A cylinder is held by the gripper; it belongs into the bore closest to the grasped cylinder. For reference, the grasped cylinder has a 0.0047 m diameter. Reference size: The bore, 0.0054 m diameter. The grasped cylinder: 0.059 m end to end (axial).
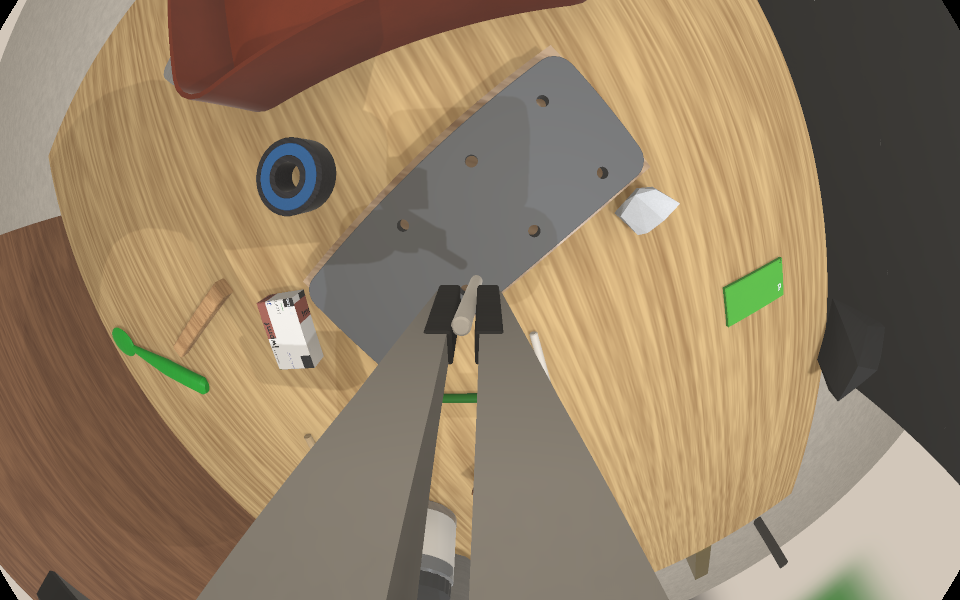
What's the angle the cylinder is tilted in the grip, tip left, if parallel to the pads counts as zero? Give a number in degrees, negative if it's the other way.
-2

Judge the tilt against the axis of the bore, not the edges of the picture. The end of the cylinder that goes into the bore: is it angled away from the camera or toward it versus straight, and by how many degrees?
Away from the camera, 6°

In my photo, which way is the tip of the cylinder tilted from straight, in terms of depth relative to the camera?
Away from the camera

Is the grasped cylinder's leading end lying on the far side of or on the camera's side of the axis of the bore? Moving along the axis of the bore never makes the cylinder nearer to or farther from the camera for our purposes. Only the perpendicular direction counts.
camera's side

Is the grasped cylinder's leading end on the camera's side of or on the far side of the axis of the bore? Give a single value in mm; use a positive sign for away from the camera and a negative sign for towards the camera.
-9.3

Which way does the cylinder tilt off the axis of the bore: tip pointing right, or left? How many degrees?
4 degrees right

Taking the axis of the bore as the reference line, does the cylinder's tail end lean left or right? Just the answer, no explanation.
left

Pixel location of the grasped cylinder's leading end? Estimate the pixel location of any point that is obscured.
(476, 280)

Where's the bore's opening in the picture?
(466, 290)

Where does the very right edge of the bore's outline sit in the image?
(472, 290)

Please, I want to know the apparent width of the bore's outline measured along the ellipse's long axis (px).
12

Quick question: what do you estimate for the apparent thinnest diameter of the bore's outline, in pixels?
11

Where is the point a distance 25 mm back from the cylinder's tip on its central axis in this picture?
(471, 294)

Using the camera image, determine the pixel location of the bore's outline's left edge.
(459, 290)

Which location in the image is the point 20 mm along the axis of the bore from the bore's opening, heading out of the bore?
(464, 306)

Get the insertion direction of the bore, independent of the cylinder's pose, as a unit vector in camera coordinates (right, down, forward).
[0.00, -0.34, 0.94]

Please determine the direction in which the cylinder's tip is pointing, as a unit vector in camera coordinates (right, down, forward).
[0.05, -0.23, 0.97]

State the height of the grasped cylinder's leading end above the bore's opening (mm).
14.6

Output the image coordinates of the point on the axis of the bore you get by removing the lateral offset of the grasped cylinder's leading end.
(464, 302)

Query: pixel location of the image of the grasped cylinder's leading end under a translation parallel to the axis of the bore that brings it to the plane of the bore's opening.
(476, 271)
